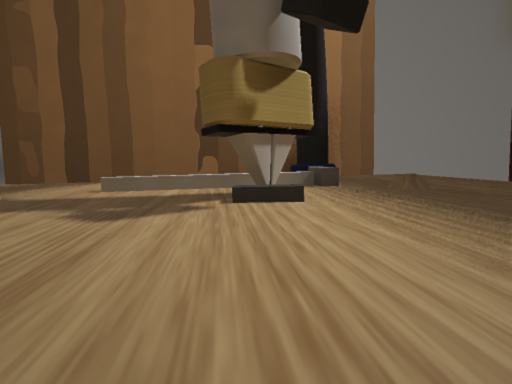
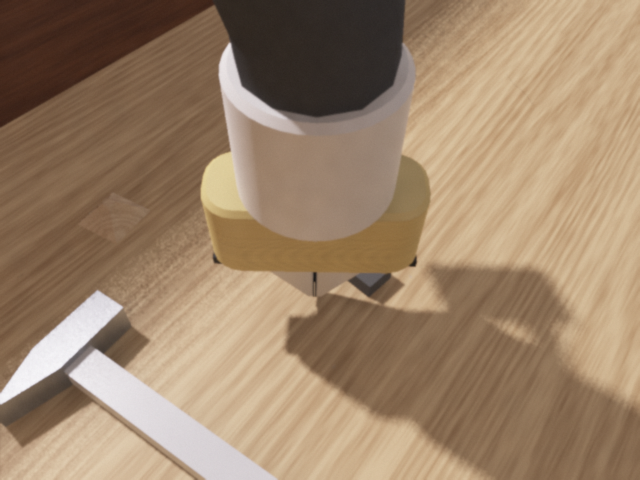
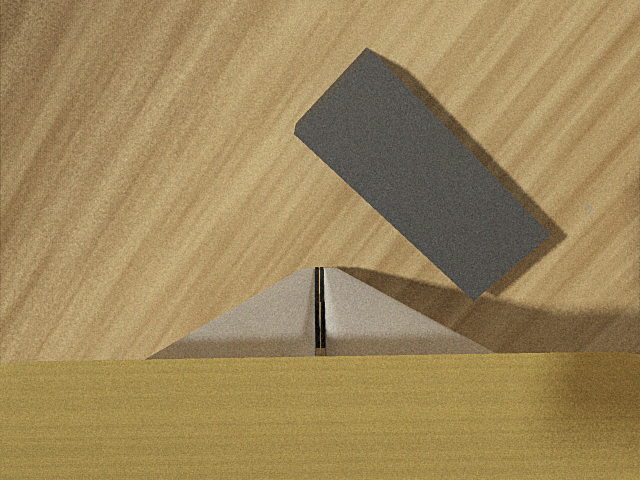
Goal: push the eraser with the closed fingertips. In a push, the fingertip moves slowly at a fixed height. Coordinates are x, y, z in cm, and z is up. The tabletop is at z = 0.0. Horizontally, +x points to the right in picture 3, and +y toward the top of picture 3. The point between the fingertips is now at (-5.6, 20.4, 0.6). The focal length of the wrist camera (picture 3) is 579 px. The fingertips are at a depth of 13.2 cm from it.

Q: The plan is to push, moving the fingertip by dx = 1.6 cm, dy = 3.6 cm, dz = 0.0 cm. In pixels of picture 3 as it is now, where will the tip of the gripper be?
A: (395, 131)

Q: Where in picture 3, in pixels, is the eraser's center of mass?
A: (421, 178)

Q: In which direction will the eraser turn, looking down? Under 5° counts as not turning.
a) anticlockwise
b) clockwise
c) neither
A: b

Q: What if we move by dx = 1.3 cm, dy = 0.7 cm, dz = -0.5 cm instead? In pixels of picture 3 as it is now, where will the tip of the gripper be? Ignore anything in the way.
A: (374, 249)

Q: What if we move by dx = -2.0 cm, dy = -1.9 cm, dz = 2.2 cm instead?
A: (220, 417)

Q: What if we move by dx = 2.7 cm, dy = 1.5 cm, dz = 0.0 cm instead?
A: (443, 227)
